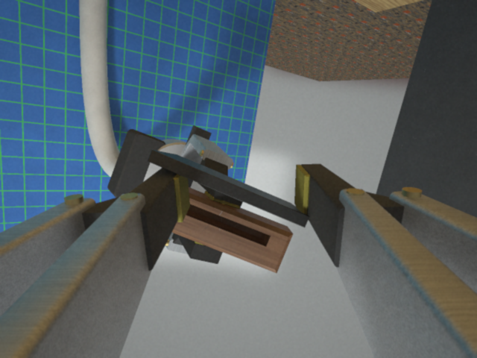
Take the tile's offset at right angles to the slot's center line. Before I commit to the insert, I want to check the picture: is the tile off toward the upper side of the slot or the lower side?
It's off toward the upper side in the picture.

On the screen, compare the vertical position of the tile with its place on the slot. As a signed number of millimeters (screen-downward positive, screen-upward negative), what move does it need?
+20 mm

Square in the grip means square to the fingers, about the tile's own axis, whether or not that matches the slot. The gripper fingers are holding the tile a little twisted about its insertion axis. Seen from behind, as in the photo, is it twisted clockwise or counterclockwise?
Clockwise

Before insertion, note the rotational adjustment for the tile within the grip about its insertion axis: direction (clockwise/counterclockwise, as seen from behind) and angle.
Counterclockwise, 24°

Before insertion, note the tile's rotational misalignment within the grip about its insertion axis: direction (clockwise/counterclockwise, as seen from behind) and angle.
Clockwise, 24°

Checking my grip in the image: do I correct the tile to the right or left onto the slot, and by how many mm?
Left, 11 mm

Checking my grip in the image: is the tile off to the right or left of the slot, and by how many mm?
Right, 11 mm

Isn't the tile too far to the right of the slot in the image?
Yes
